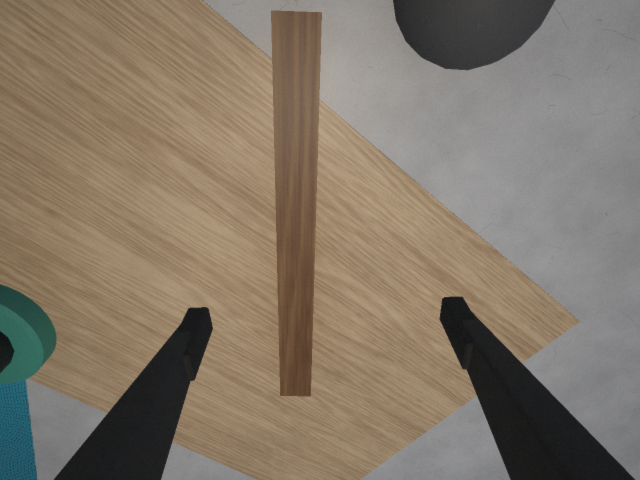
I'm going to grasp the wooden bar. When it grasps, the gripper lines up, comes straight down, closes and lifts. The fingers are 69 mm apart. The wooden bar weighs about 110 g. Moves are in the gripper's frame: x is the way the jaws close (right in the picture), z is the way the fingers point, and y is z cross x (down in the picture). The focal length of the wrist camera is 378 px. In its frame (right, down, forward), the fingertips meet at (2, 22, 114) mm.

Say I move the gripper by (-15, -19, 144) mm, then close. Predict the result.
It's held firmly, and lifts cleanly.

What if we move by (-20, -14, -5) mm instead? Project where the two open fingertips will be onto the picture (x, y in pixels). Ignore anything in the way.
(126, 290) and (378, 279)

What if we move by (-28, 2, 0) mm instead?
(121, 328) and (347, 318)
